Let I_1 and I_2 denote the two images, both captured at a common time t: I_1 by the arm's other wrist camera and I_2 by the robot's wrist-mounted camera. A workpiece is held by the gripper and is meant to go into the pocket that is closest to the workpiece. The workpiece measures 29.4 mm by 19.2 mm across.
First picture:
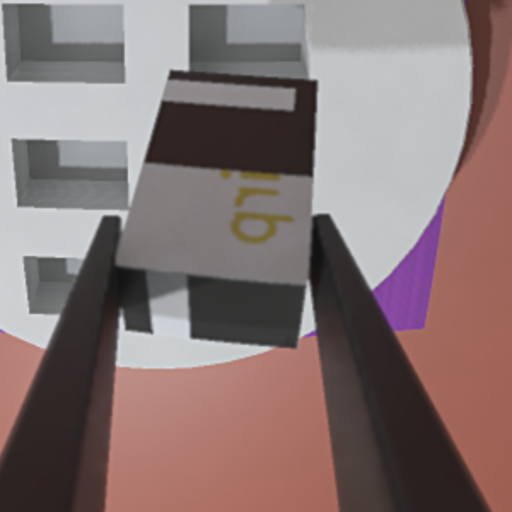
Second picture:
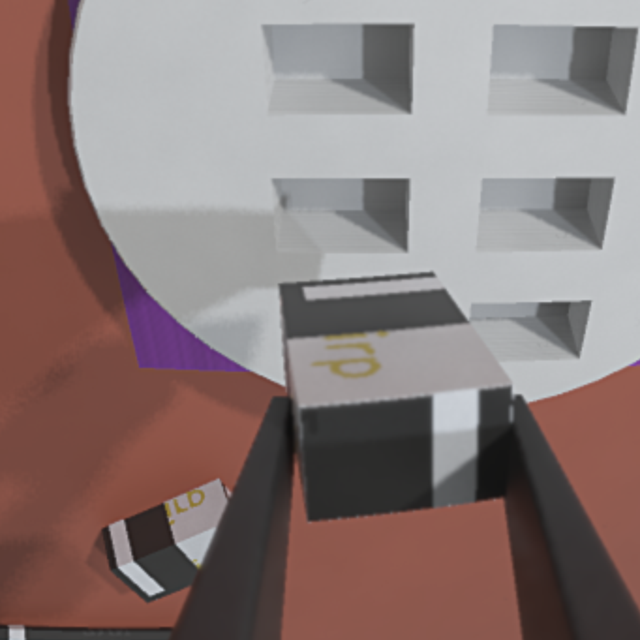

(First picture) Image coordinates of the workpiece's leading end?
(243, 110)
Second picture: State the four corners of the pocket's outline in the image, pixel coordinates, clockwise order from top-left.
(271, 178), (410, 178), (407, 253), (276, 252)
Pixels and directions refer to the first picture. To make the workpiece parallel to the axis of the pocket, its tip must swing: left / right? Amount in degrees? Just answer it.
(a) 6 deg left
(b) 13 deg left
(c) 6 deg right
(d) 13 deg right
b
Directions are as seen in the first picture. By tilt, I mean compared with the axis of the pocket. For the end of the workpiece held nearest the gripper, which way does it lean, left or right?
left
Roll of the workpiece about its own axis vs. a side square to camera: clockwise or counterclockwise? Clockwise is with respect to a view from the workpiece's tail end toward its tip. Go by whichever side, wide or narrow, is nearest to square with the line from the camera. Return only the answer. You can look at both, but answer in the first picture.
Counterclockwise
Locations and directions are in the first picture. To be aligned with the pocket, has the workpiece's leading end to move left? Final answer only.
No
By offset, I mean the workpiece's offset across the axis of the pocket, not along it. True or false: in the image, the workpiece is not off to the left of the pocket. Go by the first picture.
False
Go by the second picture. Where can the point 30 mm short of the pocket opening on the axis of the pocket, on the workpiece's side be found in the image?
(337, 302)
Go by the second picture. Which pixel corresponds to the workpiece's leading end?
(358, 324)
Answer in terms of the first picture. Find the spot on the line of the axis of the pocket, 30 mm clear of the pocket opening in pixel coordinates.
(260, 84)
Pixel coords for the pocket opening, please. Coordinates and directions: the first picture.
(250, 44)
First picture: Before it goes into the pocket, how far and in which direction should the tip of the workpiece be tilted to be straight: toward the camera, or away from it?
18° away from the camera
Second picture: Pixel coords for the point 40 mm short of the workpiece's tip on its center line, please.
(397, 425)
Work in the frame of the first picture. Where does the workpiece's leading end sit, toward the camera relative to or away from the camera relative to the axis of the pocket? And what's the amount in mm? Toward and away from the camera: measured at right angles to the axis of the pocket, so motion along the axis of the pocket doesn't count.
Away, 1.4 mm
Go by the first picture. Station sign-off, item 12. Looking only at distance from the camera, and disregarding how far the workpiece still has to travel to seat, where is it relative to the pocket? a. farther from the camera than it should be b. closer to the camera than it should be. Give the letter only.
a
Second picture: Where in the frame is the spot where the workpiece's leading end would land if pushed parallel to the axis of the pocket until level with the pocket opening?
(360, 208)
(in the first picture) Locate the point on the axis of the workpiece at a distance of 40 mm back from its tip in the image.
(217, 266)
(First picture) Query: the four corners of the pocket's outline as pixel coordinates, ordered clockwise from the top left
(188, 4), (313, 3), (309, 83), (188, 83)
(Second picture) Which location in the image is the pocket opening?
(341, 216)
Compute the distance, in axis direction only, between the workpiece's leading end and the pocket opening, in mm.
39.1 mm
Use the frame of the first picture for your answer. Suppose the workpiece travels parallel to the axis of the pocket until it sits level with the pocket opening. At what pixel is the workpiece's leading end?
(233, 53)
